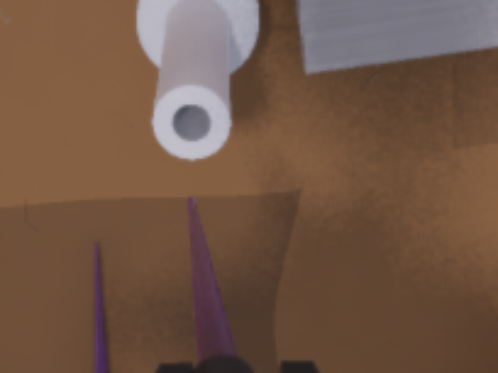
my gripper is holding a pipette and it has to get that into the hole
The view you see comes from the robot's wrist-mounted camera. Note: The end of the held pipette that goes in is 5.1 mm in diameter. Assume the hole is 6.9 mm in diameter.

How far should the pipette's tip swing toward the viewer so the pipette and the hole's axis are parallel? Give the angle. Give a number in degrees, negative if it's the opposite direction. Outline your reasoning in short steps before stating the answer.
Tip at (190, 199)
30 mm back along its center line: (206, 289)
If it were straight, that would be at (185, 297)
The difference has a component of 9.3 px toward the viewer
At about 6.51 px/mm, that's 9.3 / 6.51 = 1.4 mm
Its rear end leans asin(1.4 / 30) = 3° that way, so its tip points away from the viewer
So: +3
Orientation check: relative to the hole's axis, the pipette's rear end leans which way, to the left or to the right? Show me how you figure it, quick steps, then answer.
Tip at (190, 199)
30 mm back along its center line: (206, 289)
If it were straight, that would be at (185, 297)
The difference has a component of 20.0 px to the right
At about 7.53 px/mm, that's 20.0 / 7.53 = 2.7 mm
Its rear end leans asin(2.7 / 30) = 5° that way, so its tip points to the left
So: right
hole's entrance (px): (191, 123)
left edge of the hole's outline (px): (172, 121)
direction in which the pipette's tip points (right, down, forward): [-0.10, -0.55, 0.83]
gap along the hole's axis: 30.9 mm
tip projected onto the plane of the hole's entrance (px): (195, 122)
